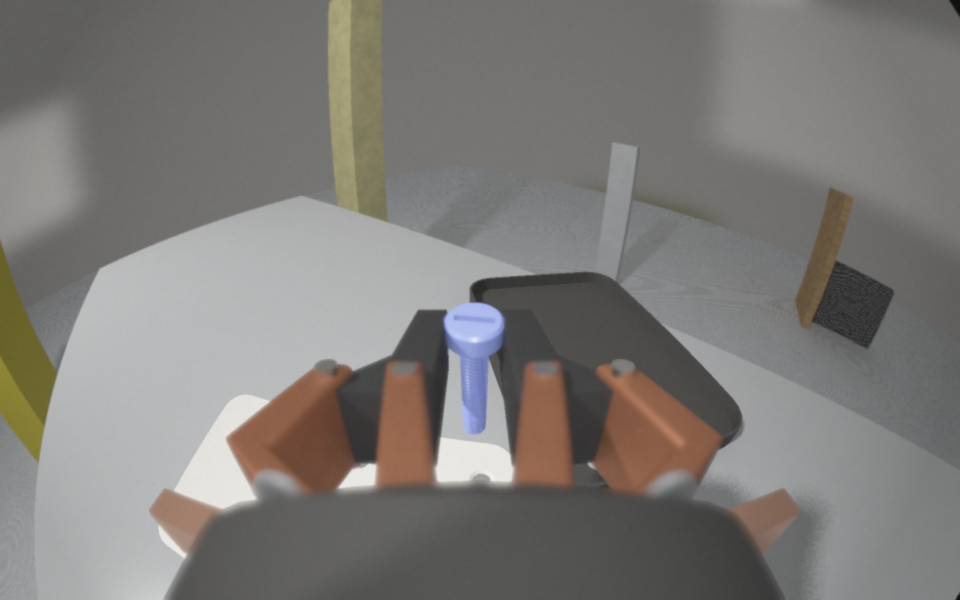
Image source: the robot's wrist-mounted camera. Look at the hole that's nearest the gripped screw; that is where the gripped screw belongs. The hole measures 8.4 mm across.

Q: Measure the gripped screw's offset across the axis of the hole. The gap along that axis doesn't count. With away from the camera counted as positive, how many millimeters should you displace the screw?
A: -1 mm
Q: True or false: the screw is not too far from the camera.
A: False
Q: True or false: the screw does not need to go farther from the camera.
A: True
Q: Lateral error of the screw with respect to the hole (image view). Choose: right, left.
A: Left
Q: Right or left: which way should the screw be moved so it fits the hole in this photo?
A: right
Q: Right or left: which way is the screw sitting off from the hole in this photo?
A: left
